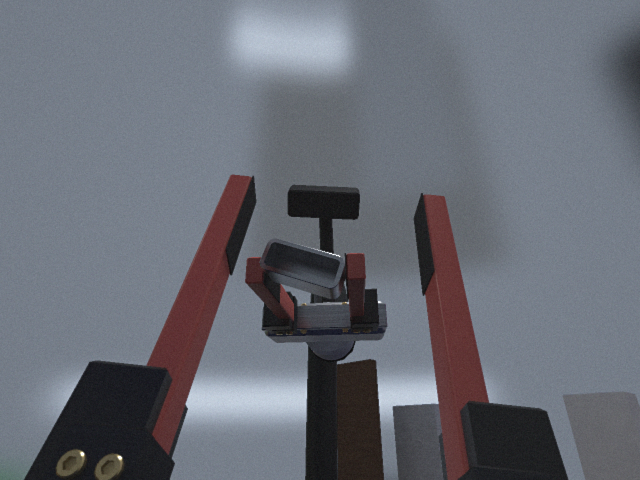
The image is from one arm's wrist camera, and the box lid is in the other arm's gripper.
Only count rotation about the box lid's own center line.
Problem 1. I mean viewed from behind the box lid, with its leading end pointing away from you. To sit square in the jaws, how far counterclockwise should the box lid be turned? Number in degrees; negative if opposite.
-19.1

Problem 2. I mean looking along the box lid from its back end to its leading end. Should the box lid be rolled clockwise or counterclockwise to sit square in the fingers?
clockwise

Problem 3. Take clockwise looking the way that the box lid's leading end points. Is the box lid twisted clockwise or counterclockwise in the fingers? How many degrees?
19.1 degrees counterclockwise

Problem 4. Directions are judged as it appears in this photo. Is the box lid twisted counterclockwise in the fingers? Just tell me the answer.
no
